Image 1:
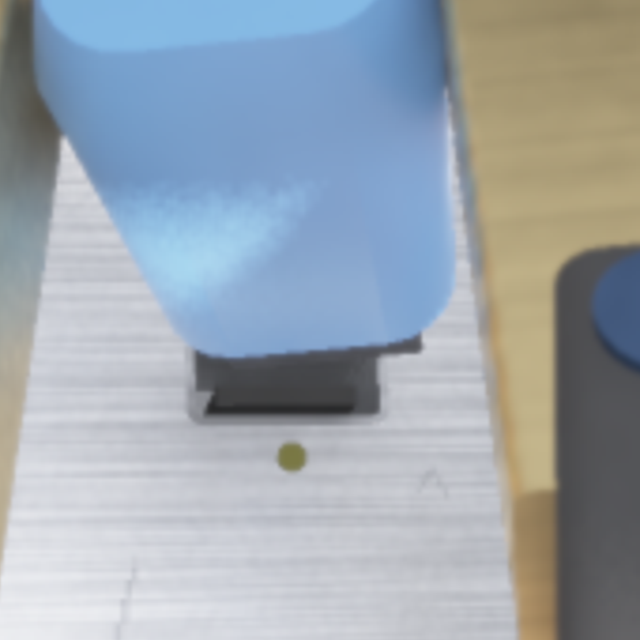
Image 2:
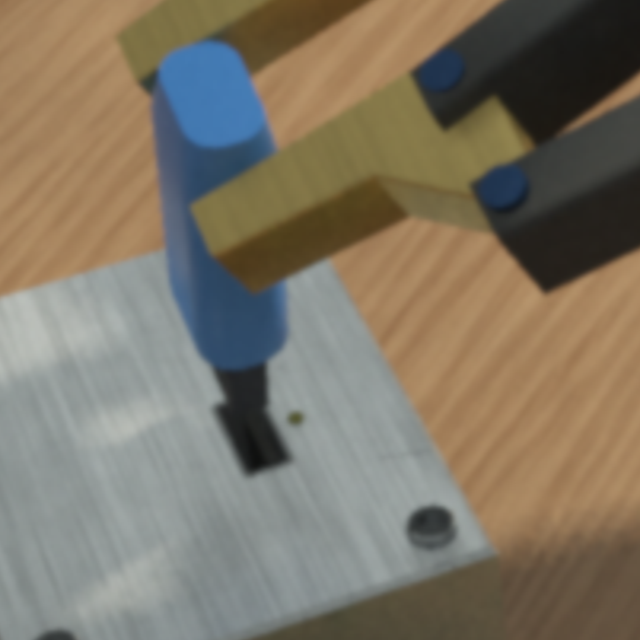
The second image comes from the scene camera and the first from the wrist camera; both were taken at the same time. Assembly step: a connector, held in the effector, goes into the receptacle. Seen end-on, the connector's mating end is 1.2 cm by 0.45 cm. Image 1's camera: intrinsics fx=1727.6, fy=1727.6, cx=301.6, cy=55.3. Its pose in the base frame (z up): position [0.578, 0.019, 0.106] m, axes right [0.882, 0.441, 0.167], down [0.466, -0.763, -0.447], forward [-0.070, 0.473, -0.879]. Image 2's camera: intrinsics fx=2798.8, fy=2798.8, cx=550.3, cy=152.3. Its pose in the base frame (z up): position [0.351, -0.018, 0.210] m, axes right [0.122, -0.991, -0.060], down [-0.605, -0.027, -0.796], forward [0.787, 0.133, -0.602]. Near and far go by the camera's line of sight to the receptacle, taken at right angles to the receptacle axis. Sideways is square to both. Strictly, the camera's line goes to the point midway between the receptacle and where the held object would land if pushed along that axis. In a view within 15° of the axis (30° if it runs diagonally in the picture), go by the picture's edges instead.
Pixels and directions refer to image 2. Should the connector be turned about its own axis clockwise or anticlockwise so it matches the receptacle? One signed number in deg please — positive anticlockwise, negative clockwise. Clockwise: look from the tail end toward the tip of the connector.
-0.7

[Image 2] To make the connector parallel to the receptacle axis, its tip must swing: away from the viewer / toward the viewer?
toward

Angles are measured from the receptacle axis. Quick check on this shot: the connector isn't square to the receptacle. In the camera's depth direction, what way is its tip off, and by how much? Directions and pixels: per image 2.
Away from the camera, 15.0°

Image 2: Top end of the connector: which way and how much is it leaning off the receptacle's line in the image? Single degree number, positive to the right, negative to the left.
2.9°
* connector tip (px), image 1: (325, 327)
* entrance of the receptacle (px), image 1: (287, 379)
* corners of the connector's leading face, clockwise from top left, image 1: (229, 302), (416, 285), (423, 353), (232, 371)
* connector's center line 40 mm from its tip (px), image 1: (243, 45)
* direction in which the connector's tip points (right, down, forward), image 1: [0.10, 0.44, 0.89]
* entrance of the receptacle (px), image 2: (252, 433)
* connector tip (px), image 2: (233, 371)
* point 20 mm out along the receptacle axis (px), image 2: (229, 300)
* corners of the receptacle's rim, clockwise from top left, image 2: (214, 407), (256, 394), (290, 461), (247, 474)
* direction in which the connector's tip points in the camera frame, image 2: [-0.04, 0.63, 0.78]
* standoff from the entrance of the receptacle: 0.91 cm
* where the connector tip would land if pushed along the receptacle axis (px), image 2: (244, 430)
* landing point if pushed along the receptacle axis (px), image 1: (301, 369)
